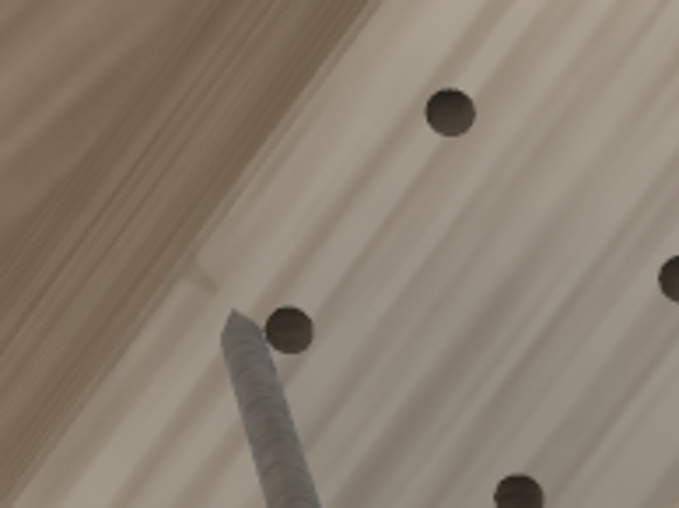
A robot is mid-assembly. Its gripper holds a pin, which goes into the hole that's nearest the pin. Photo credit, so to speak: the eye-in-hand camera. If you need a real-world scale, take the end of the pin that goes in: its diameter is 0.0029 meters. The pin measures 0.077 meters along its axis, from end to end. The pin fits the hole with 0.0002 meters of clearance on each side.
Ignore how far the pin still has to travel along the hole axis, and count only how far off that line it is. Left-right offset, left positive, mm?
3.2 mm

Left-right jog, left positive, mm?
-3.2 mm

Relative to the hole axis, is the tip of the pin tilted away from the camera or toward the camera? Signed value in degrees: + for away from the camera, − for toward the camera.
-3

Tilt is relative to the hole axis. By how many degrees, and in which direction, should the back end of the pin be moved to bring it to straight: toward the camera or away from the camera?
3°, toward the camera

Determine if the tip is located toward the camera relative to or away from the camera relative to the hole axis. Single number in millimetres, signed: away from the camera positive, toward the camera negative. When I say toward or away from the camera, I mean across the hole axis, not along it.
-2.6

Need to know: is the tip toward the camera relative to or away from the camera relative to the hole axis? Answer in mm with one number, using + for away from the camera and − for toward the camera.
-2.6
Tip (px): (234, 312)
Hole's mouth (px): (289, 330)
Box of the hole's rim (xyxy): [264, 306, 313, 354]
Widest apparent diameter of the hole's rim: 50 px
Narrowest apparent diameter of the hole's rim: 47 px
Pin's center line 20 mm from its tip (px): (279, 459)
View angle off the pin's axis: 24 degrees
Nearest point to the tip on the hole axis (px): (292, 338)
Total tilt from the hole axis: 3 degrees
